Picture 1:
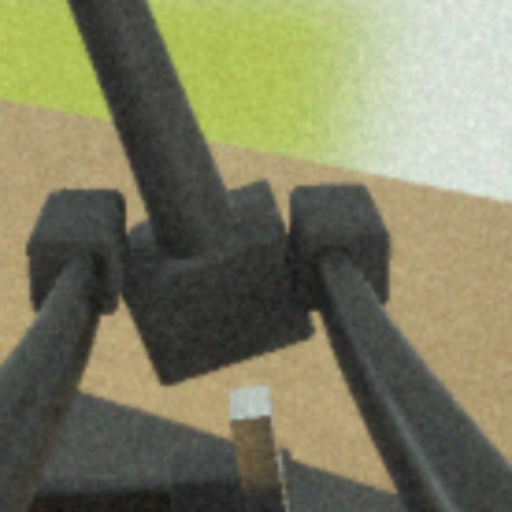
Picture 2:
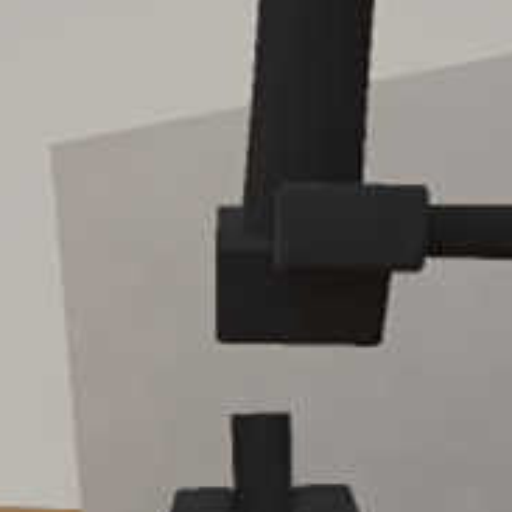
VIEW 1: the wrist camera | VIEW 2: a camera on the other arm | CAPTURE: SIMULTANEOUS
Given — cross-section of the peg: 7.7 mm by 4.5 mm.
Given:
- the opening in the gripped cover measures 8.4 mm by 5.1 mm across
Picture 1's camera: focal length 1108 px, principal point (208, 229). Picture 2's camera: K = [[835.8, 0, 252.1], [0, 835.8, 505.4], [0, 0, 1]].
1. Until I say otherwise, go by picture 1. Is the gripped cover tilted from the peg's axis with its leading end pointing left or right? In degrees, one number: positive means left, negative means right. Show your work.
Leading end at (235, 323)
30 mm back along its center line: (130, 58)
If it were straight, that would be at (186, 40)
The difference has a component of 58.1 px left
At about 10.27 px/mm, that's 58.1 / 10.27 = 5.7 mm
Its rear end leans asin(5.7 / 30) = 11° that way, so its leading end points right
Final answer: -11

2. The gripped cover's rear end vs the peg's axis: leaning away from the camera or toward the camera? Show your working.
If it were straight, the gripped cover would be seen about 69° from end-on
It's seen about 66° from end-on
Its rear end leans 69 - 66 = 3° toward the camera, so its leading end points away from the camera
Final answer: Toward

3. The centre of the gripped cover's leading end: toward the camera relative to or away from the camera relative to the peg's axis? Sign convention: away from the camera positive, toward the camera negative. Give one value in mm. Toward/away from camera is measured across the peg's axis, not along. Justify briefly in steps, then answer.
Picture 1: leading end at (235, 323), peg at (249, 402)
Picture 2: leading end at (294, 317), peg at (260, 407)
Let g be the gap along the axis, d the offset away from picture 1's camera, and s the offset to the right in picture 1
s ≈ -0.1 mm
In picture 1 it looks 8.4 mm out along the axis: 0.9 g + 0.43 d = 8.4
In picture 2 it looks 4.4 mm across the axis (right is positive): -1.0 d - 0.08 s = 4.4
Solving: g = 11.4 mm, d = -4.4 mm
Final answer: -4.4
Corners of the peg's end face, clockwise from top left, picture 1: (230, 390), (269, 384), (270, 414), (229, 420)
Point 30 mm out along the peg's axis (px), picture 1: (205, 143)
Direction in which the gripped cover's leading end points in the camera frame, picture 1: [0.35, 0.88, 0.32]
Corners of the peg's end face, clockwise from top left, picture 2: (231, 402), (290, 401), (291, 412), (230, 413)
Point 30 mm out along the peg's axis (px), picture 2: (254, 154)
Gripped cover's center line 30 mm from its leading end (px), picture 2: (313, 40)
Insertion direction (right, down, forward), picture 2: [0.03, 0.90, 0.43]
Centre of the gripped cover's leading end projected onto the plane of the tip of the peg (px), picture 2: (295, 405)
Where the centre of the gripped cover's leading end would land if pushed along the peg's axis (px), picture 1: (251, 419)

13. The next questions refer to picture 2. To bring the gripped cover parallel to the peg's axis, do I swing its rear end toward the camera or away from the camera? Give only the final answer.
Away

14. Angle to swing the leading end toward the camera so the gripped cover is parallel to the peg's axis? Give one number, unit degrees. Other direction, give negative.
11
